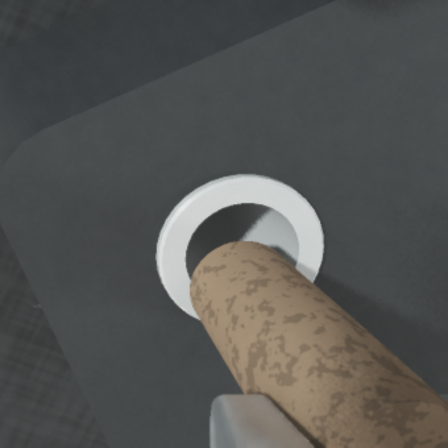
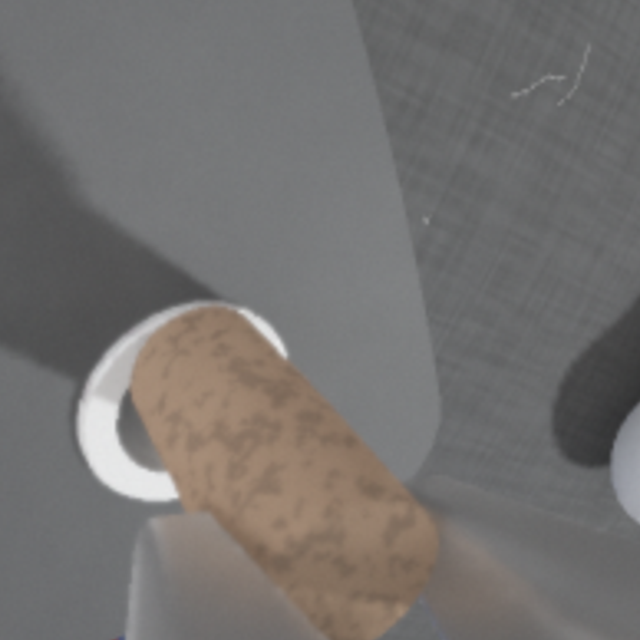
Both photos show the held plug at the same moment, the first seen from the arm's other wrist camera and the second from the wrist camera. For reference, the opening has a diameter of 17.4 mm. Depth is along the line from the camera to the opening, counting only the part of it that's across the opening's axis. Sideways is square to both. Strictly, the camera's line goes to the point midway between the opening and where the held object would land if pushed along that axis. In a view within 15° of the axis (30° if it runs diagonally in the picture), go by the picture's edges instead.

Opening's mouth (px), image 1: (242, 255)
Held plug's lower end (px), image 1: (240, 287)
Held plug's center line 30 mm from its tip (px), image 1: (358, 428)
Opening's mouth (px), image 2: (189, 409)
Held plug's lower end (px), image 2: (197, 369)
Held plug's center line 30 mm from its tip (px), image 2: (310, 537)
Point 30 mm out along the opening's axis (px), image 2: (300, 575)
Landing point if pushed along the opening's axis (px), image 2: (196, 368)
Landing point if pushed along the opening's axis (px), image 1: (239, 286)
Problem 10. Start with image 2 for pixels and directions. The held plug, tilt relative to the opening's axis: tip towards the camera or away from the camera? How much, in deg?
Towards, 0.4 degrees
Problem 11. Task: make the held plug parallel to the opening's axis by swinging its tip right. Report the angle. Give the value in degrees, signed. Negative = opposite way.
-1.2
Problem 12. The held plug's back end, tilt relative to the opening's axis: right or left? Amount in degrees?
Left, 1.2 degrees
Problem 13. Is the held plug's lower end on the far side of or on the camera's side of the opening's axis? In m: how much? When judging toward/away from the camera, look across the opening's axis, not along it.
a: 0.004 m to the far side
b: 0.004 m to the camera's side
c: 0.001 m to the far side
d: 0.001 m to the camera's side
b
